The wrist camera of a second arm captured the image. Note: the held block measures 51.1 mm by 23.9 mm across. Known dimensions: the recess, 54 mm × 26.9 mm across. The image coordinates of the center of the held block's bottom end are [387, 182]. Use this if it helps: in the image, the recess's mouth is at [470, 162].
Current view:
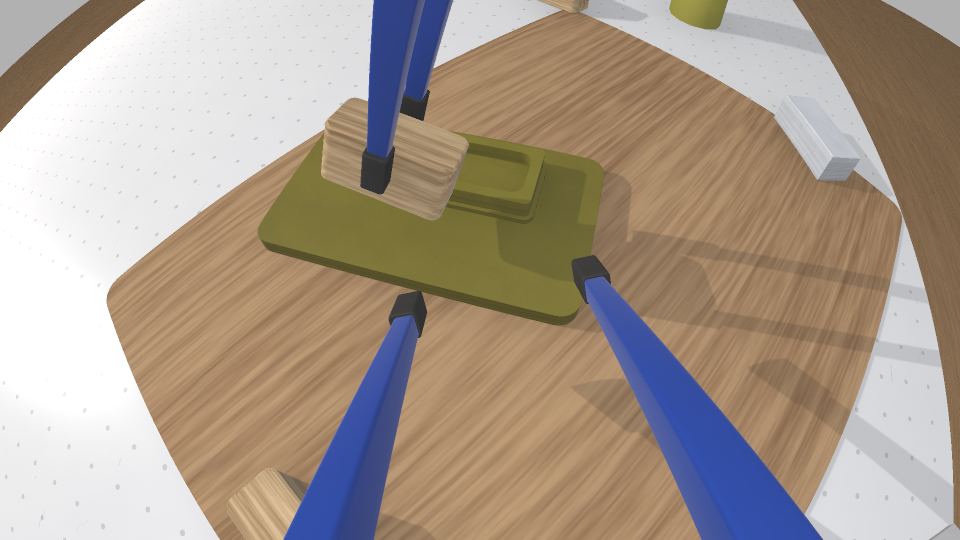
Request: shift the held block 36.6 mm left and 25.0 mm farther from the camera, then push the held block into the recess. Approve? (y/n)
No. That move goes the wrong way. Swing the held block's top 18° left and 3° closer to the camera, pivoting on its leading end. Move the held block 36.6 mm right and 25.0 mm farther from the camera. Then push it straight in.
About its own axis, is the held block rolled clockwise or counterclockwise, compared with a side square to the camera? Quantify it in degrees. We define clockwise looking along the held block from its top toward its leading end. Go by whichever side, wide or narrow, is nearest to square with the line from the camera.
15° clockwise
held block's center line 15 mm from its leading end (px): [393, 153]
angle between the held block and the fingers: 9°
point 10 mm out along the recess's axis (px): [470, 146]
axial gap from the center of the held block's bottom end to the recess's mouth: 18.2 mm
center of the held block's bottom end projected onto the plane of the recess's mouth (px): [393, 211]
